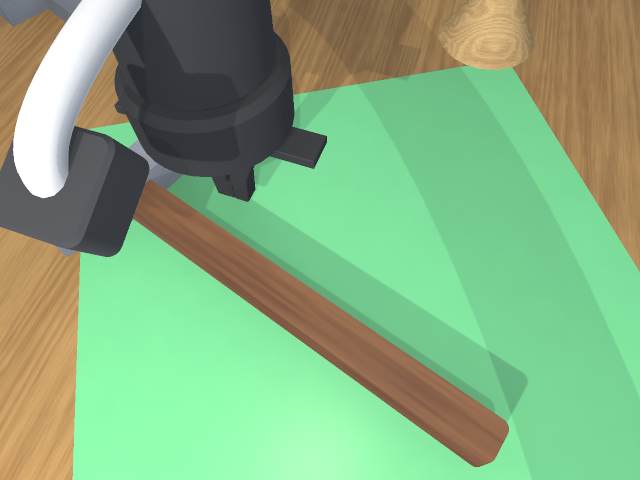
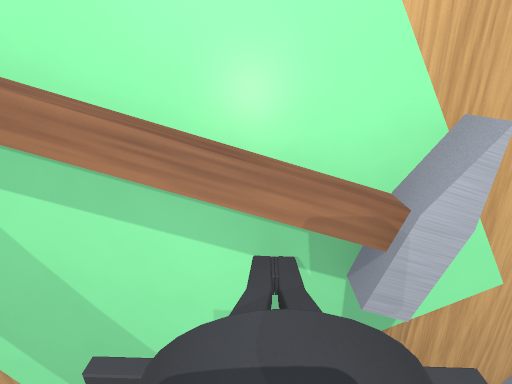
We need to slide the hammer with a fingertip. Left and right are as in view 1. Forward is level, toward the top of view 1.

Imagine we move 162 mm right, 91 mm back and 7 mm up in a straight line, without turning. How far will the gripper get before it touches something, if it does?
All the way
